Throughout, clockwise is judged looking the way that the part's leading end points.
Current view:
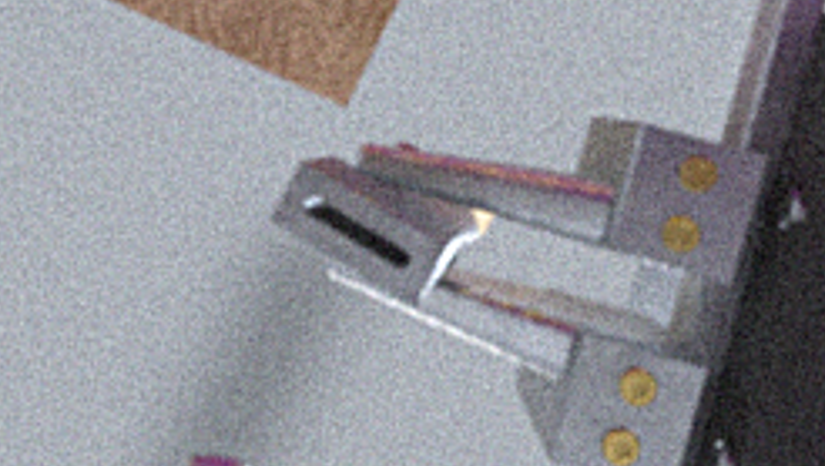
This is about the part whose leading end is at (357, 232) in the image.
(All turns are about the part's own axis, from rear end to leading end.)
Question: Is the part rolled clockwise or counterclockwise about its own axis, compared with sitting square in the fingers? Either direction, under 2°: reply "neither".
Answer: counterclockwise
